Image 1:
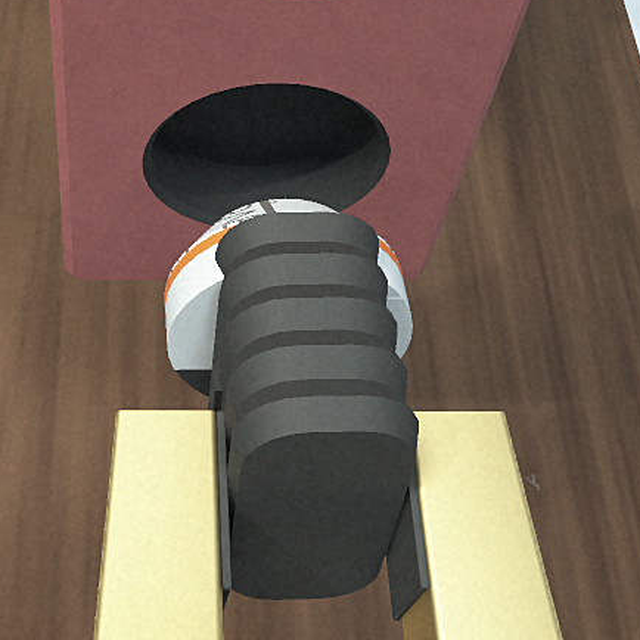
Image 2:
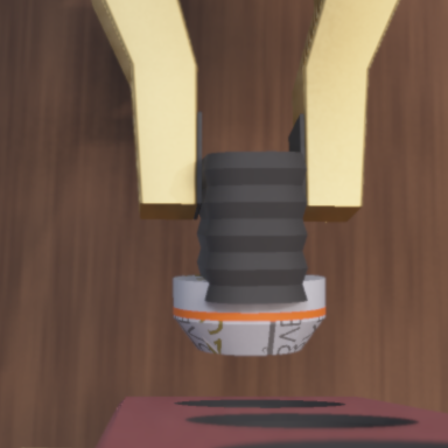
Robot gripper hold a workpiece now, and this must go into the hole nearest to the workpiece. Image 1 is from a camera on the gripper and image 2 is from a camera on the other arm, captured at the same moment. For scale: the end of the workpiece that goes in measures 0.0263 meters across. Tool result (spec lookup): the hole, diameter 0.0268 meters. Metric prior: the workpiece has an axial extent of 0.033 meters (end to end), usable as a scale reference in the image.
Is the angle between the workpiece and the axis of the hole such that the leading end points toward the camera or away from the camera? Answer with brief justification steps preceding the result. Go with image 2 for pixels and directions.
If it were straight, the workpiece would be seen about 91° from end-on
It's seen about 82° from end-on
Its tail end leans 91 - 82 = 9° toward the camera, so its leading end points away from the camera
So: Away

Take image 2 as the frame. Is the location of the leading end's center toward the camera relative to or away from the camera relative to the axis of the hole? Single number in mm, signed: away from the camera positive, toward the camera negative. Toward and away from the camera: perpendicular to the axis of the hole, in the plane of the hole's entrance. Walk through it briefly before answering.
Image 2: leading end at (249, 347), hole at (259, 403)
Image 1: leading end at (277, 252), hole at (266, 162)
Let g be the gap along the axis, d the offset away from image 2's camera, and s the offset to the right in image 2
s ≈ -1.7 mm
In image 2 it looks 9.5 mm out along the axis: 1.0 g + 0.05 d = 9.5
In image 1 it looks 10.4 mm out along the axis: 0.81 g + 0.57 d - 0.16 s = 10.4
Solving: g = 9.3 mm, d = 4.6 mm
So: +4.6

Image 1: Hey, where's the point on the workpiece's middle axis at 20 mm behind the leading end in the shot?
(298, 403)

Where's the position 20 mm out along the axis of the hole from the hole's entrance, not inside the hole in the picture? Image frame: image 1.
(279, 315)

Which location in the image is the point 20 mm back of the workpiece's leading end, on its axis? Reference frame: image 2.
(248, 233)

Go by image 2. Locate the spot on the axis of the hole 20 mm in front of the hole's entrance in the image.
(258, 284)

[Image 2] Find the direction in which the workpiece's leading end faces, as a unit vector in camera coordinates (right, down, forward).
[0.01, 1.00, 0.01]

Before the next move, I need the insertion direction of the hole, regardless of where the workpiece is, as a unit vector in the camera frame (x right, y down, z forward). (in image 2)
[0.00, 0.99, -0.14]

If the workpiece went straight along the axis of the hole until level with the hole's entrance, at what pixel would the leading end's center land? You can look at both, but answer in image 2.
(249, 402)

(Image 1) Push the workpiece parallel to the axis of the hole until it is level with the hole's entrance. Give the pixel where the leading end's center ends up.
(271, 186)
